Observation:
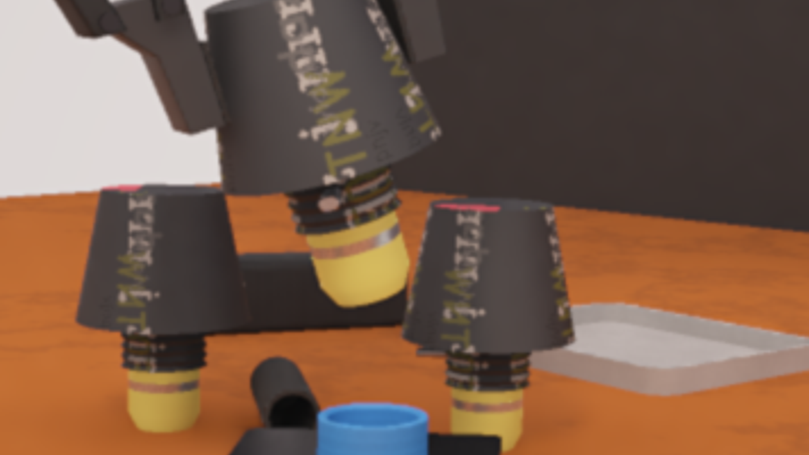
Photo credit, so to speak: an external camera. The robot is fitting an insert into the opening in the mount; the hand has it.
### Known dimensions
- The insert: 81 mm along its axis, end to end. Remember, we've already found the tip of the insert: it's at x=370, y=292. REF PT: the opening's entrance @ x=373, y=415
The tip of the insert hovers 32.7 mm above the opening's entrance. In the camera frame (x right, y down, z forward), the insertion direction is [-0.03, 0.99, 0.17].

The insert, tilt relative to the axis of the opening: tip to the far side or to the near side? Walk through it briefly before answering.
If it were straight, the insert would be seen about 81° from end-on
It's seen about 74° from end-on
Its back end leans 81 - 74 = 7° to the near side, so its tip points to the far side
=> far side
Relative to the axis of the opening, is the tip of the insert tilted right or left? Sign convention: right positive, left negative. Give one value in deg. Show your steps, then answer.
Tip at x=370, y=292
50 mm back along its center line: x=317, y=110
If it were straight, that would be at x=373, y=101
The difference has a component of 55.0 px left
At about 3.93 px/mm, that's 55.0 / 3.93 = 14.0 mm
Its back end leans asin(14.0 / 50) = 16° that way, so its tip points right
=> 16
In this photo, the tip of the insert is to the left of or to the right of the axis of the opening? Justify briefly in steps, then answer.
Tip at x=370, y=292, opening at x=373, y=415
Gap along the axis ≈ 32.7 mm
Pushed straight in, it lands at x=369, y=413
Its miss has a component of 4.0 px left
Scale that way ≈ 3.78 px/mm
Offset = 4.0 / 3.78 = 1.1 mm
=> left
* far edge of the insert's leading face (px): x=369, y=282
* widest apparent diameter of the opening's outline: 92 px
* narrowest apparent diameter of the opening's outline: 21 px
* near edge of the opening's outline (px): x=373, y=425
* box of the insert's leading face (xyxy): [336, 279, 404, 305]
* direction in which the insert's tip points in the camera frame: [0.23, 0.92, 0.32]
